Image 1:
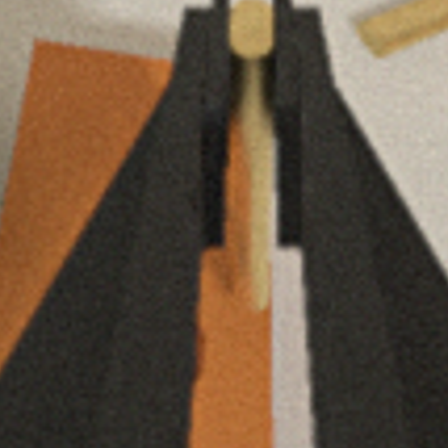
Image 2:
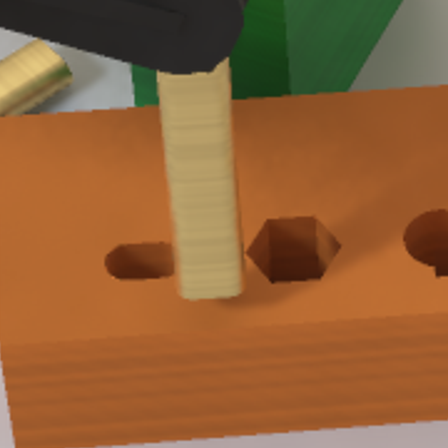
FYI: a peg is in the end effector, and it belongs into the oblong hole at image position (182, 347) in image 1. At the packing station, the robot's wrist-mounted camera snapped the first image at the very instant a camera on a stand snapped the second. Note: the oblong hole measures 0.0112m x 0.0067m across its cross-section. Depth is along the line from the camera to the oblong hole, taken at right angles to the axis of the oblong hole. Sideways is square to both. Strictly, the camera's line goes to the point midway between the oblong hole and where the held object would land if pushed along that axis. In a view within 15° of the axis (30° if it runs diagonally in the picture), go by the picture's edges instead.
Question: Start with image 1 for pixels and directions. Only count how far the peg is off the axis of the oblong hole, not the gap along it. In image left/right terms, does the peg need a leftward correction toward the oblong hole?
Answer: Yes
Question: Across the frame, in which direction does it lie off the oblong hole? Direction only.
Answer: right
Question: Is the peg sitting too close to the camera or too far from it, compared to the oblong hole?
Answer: Too far
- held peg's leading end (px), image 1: [251, 282]
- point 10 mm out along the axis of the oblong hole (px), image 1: [196, 313]
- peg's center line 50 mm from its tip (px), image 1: [251, 68]
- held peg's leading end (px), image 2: [211, 288]
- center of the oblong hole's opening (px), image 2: [145, 260]
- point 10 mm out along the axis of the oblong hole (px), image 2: [139, 214]
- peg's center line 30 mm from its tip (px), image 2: [196, 111]
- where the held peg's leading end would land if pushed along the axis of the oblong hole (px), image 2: [213, 306]
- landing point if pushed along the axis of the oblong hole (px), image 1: [245, 296]
